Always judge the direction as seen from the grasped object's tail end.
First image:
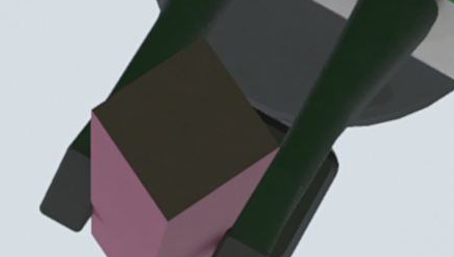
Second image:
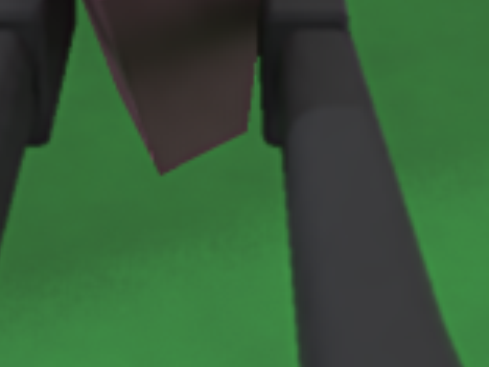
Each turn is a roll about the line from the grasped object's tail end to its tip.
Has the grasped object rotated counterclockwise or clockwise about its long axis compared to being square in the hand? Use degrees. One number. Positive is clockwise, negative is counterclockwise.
-27
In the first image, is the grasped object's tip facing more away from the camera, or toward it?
Toward
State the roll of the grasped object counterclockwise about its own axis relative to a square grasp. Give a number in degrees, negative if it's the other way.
27
